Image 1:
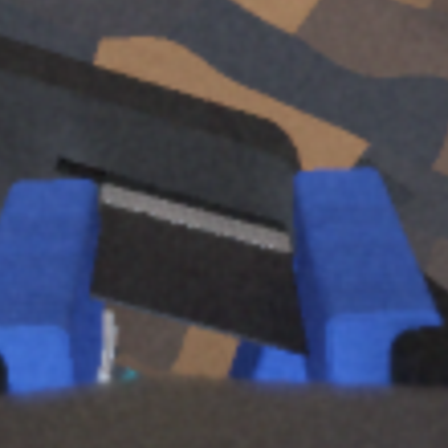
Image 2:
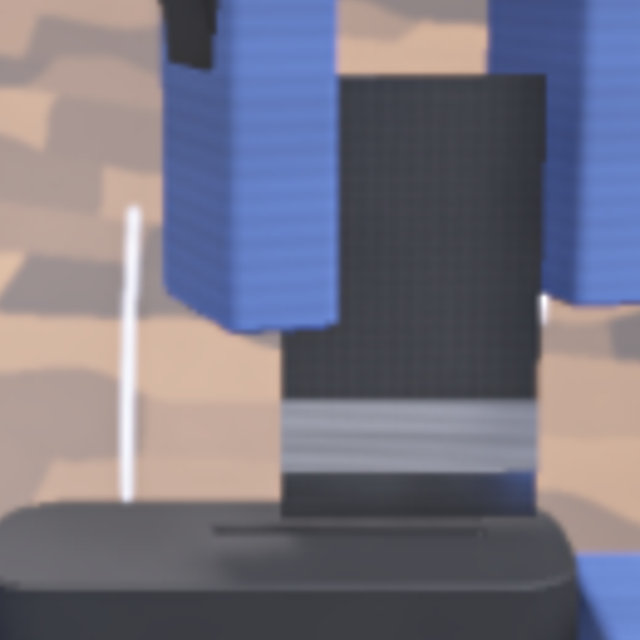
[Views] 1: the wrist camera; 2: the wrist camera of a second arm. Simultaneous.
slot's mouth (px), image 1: (150, 193)
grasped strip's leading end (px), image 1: (195, 200)
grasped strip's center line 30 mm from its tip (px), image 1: (196, 298)
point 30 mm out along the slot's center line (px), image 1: (142, 288)
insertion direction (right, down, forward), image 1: [-0.01, -0.15, 0.99]
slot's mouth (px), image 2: (347, 529)
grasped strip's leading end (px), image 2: (408, 517)
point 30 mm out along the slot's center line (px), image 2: (349, 167)
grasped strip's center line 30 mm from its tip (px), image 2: (412, 157)
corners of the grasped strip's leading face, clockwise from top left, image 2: (283, 517), (532, 515), (533, 517), (283, 519)
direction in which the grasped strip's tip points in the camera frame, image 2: [0.00, 0.98, 0.18]
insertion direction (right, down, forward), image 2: [0.00, 0.98, 0.18]
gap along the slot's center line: 0.7 mm
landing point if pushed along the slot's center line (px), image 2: (408, 525)
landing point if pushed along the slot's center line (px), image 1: (195, 198)
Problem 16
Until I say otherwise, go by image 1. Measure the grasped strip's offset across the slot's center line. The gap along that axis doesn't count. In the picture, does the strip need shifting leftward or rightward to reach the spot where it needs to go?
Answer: It needs shifting leftward.
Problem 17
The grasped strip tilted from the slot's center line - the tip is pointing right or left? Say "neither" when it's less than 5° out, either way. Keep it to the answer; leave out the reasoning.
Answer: neither
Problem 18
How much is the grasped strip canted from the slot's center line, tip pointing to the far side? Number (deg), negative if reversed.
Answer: 0
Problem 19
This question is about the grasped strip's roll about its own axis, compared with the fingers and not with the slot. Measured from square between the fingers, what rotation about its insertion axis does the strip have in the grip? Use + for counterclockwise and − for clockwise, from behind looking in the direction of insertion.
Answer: -18°
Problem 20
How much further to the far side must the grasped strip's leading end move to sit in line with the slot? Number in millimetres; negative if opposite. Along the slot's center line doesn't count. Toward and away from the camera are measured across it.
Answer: -0.5
